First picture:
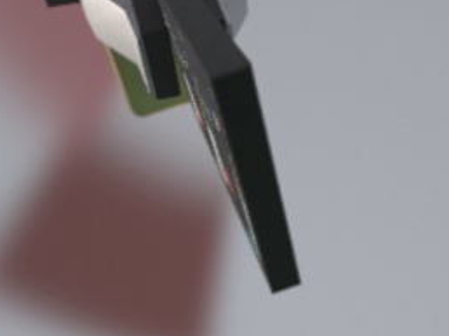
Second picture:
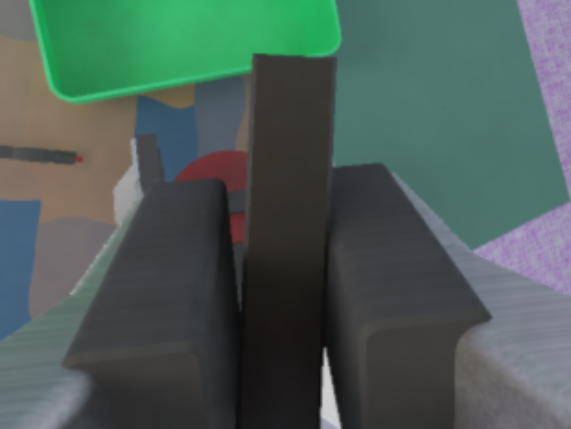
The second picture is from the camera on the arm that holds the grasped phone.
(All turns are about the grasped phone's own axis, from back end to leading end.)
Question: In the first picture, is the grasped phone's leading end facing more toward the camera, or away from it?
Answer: toward
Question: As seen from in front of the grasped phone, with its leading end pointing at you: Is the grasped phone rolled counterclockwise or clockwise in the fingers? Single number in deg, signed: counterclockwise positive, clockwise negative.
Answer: +7
